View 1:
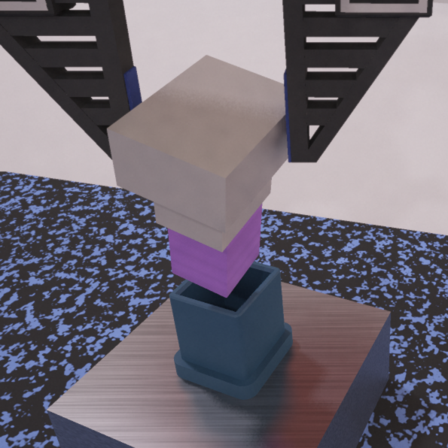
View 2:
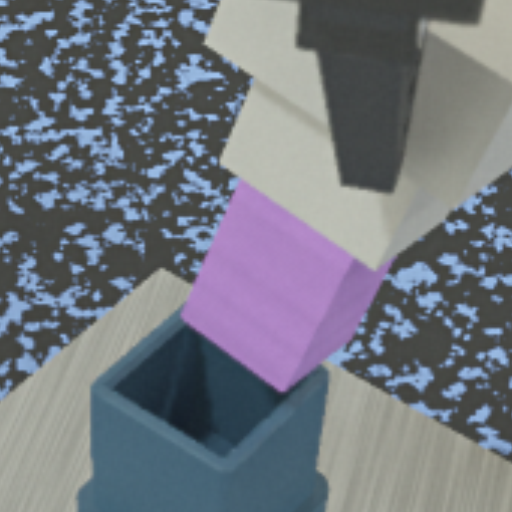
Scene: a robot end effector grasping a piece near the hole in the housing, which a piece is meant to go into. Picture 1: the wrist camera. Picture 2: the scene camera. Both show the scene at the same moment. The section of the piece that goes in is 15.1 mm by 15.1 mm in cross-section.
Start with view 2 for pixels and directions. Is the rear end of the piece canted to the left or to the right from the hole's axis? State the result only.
Right
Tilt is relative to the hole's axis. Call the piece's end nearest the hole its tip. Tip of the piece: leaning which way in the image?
Left
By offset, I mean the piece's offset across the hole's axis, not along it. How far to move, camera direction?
1.1 mm away from the camera.
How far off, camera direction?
1.1 mm too close to the camera.
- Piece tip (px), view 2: [264, 331]
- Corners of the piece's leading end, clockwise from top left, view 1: [208, 235], [256, 256], [226, 297], [174, 273]
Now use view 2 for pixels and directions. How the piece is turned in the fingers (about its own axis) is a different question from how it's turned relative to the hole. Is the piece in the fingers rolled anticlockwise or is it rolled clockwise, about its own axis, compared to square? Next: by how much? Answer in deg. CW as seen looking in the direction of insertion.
Clockwise, 23 deg
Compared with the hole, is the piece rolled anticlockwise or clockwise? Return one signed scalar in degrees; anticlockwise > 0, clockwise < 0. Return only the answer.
1
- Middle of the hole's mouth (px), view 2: [210, 378]
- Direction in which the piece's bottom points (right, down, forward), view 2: [-0.26, 0.71, 0.66]
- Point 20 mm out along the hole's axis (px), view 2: [219, 256]
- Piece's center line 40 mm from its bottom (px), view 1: [215, 141]
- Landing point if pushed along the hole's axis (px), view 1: [221, 295]
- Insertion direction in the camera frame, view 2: [0.03, 0.68, 0.73]
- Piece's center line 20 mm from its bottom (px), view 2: [330, 197]
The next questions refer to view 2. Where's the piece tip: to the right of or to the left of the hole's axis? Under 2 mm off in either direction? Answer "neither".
Right
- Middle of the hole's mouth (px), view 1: [226, 281]
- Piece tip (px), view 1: [216, 265]
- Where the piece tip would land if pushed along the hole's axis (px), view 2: [258, 389]
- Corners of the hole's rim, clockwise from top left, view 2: [111, 384], [198, 309], [310, 372], [224, 453]
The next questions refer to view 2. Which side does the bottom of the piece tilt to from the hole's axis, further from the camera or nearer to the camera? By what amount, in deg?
Nearer, 7 deg
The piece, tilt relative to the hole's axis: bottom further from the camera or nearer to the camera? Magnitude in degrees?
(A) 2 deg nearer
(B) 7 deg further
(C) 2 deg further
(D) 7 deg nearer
D
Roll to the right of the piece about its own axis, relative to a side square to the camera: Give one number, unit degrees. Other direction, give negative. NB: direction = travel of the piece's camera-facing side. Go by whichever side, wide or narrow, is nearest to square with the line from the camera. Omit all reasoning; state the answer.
-18
